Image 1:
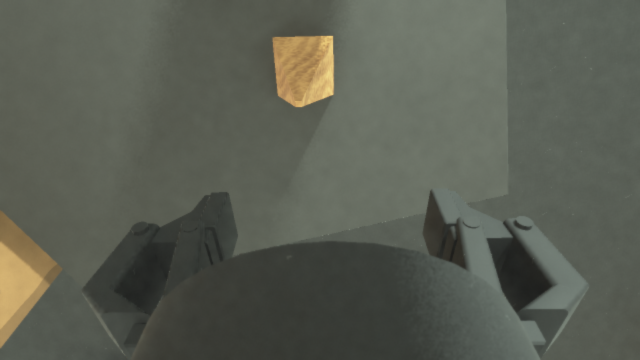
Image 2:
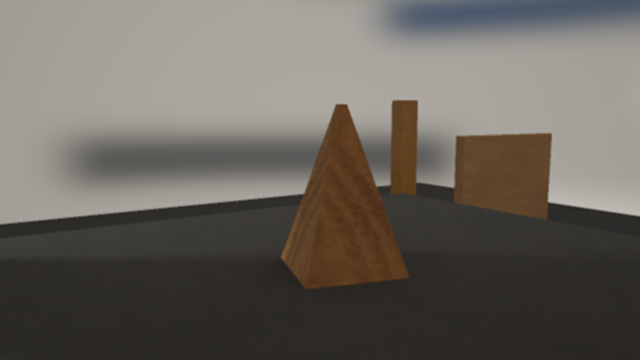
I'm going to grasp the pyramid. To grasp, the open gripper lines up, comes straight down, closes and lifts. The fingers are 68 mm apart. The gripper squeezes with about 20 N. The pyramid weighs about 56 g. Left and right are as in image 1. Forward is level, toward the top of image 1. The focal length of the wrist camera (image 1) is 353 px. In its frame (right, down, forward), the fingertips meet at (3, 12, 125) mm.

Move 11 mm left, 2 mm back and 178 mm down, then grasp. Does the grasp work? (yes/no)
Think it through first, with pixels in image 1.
Open fingertips: (268, 67) and (356, 65)
Their height above the table: 55 mm
Way in: clear.
The fingers overlap it by 13 mm from their tips.
Width at the pads: 22 mm
Once gripped, the pads press on it about 15° from head-on.
Weight: about 56 g
Center of mass: (302, 75), 10 mm horizontally from the middle of where it's gripped
The pads can hold that.
Answer: yes
